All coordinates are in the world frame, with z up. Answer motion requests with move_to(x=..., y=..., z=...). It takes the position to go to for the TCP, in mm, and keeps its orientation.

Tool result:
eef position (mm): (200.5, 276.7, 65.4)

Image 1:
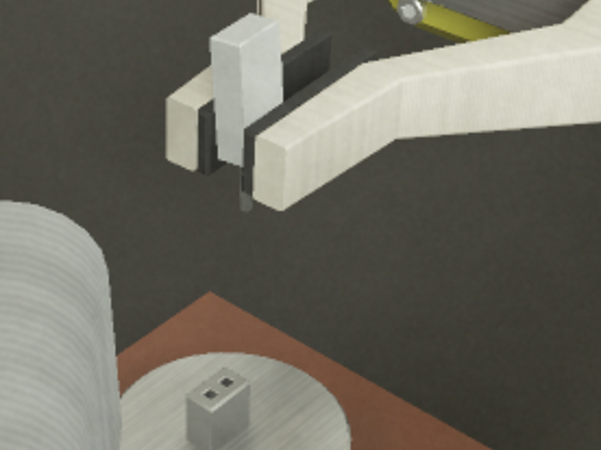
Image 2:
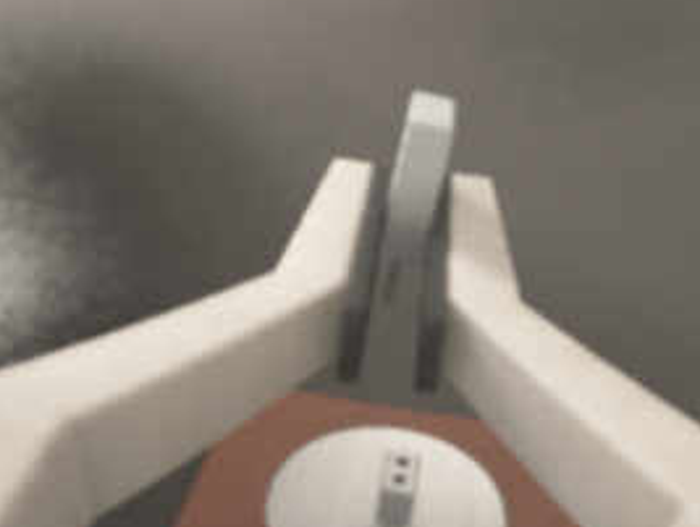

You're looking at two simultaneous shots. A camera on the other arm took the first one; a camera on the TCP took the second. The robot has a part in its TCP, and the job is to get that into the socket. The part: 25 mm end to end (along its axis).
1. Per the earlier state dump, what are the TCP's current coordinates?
(200.5, 276.7, 65.4)
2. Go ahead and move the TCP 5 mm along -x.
move_to(x=195.5, y=276.7, z=65.4)
